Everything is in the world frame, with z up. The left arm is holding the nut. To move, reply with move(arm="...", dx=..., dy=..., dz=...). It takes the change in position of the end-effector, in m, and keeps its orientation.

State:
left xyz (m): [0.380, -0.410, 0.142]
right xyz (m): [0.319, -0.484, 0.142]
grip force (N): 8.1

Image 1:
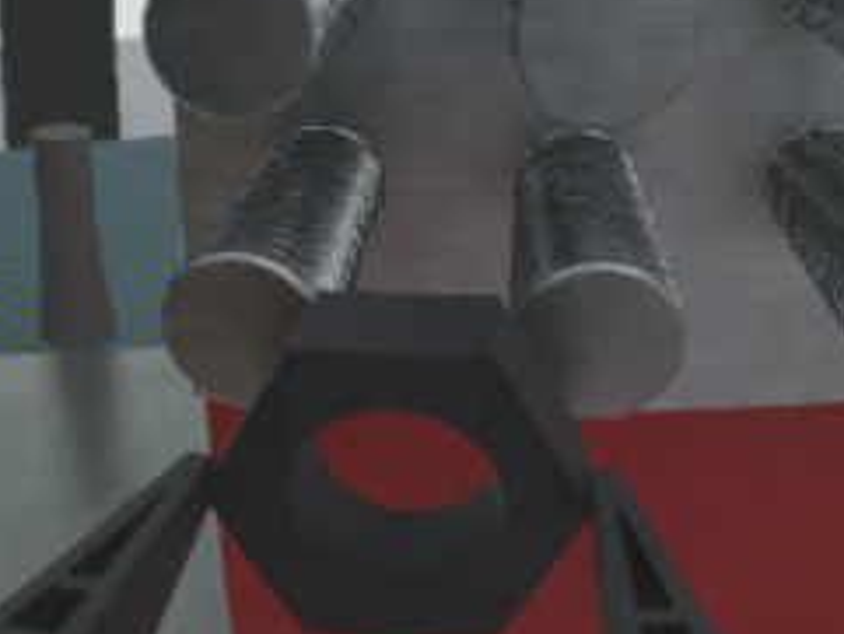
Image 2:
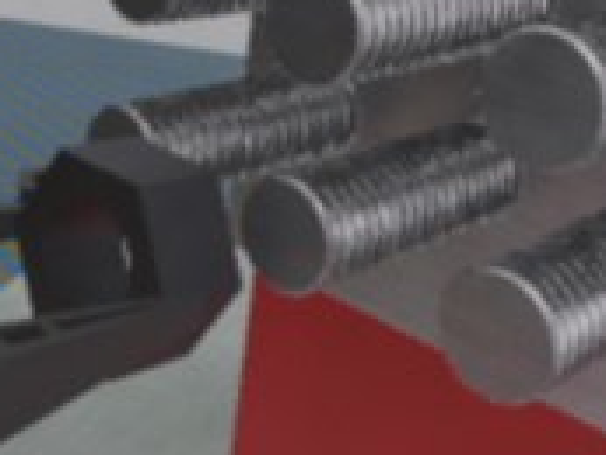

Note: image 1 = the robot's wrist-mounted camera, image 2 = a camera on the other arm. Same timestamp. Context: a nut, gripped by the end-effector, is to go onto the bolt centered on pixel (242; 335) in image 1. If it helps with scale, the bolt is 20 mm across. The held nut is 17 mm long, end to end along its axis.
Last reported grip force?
8.1 N
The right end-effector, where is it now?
[0.319, -0.484, 0.142]
